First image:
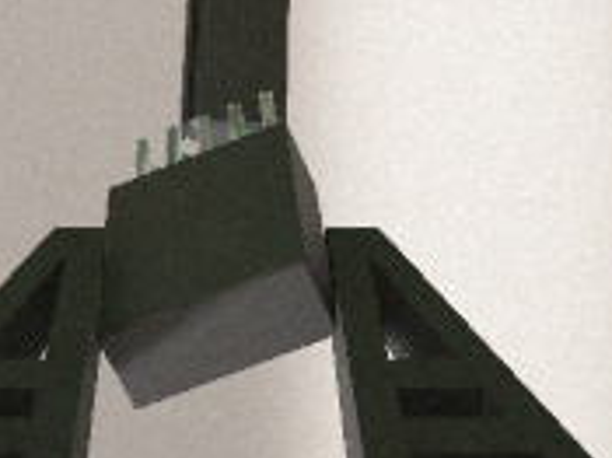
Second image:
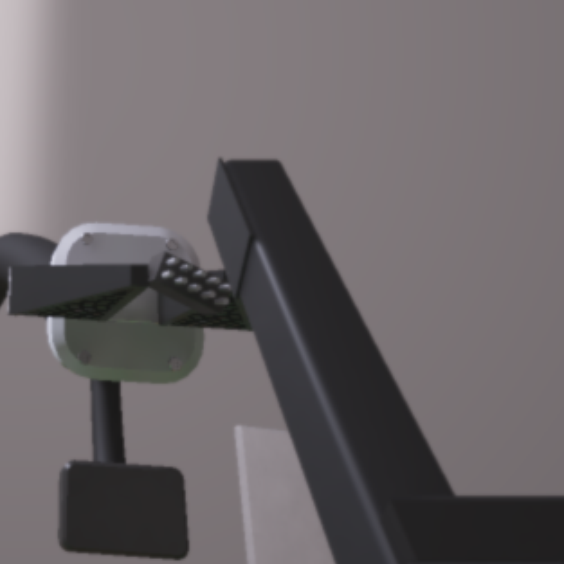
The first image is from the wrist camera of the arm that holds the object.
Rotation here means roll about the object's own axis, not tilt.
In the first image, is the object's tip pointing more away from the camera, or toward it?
away
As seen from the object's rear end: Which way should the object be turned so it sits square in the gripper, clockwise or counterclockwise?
clockwise
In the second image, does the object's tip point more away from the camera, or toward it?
toward
